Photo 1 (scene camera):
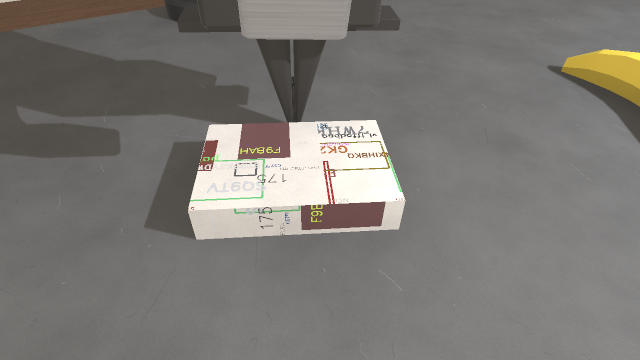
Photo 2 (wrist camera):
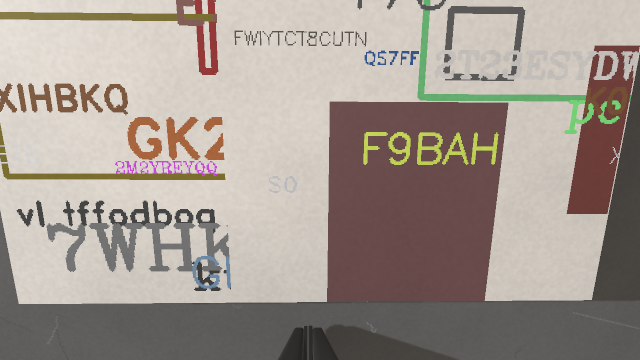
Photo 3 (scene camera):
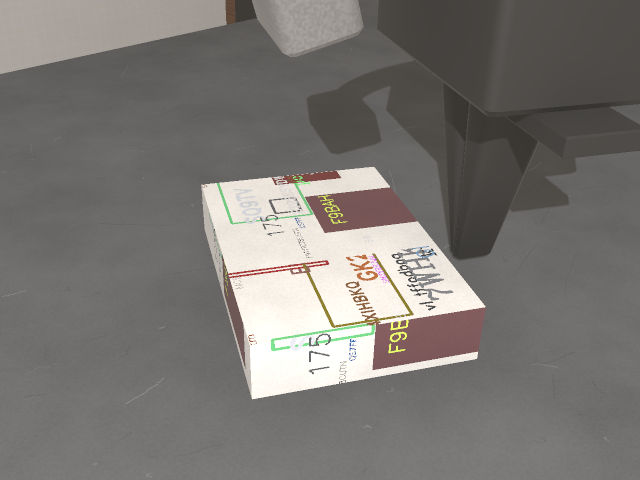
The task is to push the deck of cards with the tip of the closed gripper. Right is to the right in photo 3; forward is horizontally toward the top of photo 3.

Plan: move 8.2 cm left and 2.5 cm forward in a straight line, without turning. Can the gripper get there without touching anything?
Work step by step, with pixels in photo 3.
Path of the gripper's tip: (470, 253) to (250, 216)
Height above the table: 0.5 cm to 0.5 cm
After 1.6 cm, a finger hits the deck of cards at (405, 207).
Answer: No
